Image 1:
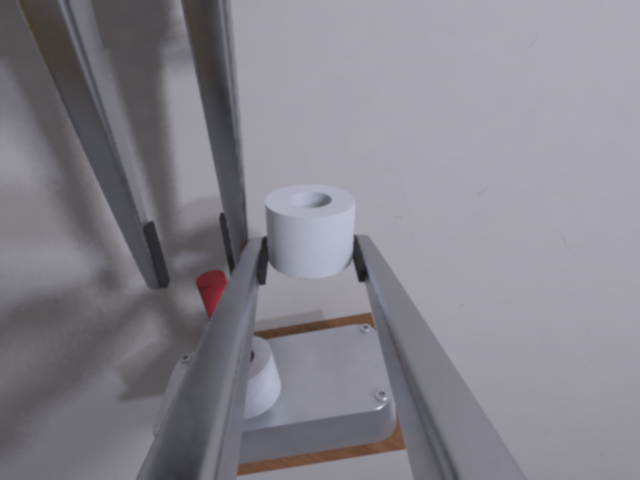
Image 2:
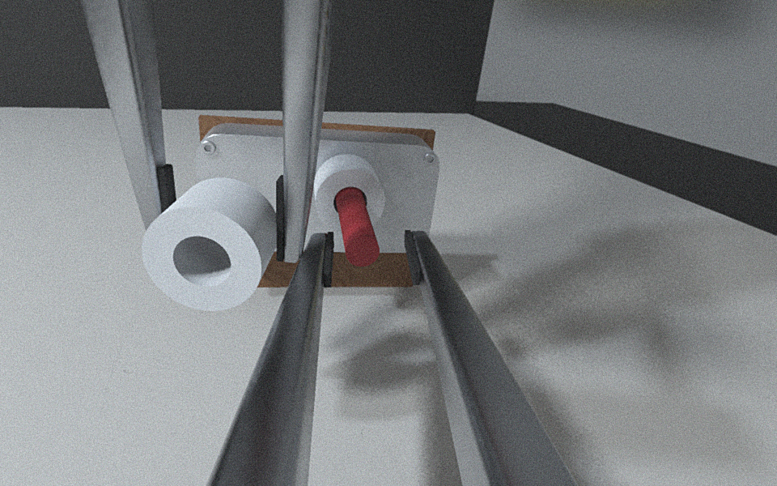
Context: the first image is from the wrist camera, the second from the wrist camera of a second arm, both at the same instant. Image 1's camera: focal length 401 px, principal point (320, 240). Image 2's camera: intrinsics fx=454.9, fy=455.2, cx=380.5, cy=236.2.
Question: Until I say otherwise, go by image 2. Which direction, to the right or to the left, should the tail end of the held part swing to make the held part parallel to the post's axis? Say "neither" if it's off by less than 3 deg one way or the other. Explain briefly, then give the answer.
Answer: Leading end at (229, 225)
20 mm back along its center line: (202, 261)
If it were straight, that would be at (217, 262)
The difference has a component of 15.1 px to the left
At about 4.5 px/mm, that's 15.1 / 4.5 = 3.4 mm
Its tail end leans asin(3.4 / 20) = 10° that way, so its leading end points to the right
Final answer: right
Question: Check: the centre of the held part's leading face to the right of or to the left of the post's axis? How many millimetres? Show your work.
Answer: Leading end at (229, 225), post at (362, 251)
Gap along the axis ≈ 8.4 mm
Pushed straight on, it lands at (233, 213)
Its miss has a component of 129.1 px to the left
Scale that way ≈ 3.36 px/mm
Offset = 129.1 / 3.36 = 38.4 mm
Final answer: 38.4 mm left
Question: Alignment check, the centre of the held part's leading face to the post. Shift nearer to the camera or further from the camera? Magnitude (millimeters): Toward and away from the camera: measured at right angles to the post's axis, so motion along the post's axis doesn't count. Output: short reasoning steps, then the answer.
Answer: Image 2: leading end at (229, 225), post at (362, 251)
Image 1: leading end at (310, 256), post at (210, 277)
Let g be the gap along the axis, d the offset away from image 2's camera, and s the offset to the right in image 2
s ≈ -38.4 mm
In image 2 it looks -15.7 mm out along the axis: 0.49 g + 0.84 d + 0.24 s = -15.7
In image 1 it looks -4.4 mm out along the axis: 0.88 g + 0.45 d + 0.16 s = -4.4
Solving: g = 8.4 mm, d = -12.6 mm
Final answer: 12.6 mm further
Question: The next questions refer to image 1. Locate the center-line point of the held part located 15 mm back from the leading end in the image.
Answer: (310, 215)
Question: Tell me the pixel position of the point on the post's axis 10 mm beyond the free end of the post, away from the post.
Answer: (202, 254)
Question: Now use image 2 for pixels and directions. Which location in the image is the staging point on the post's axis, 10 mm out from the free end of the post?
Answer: (366, 267)
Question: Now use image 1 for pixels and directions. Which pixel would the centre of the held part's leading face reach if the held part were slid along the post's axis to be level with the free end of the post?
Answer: (314, 277)
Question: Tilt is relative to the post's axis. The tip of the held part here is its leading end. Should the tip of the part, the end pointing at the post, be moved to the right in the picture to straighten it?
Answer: Yes
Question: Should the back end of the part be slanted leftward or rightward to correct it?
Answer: It should be slanted leftward.
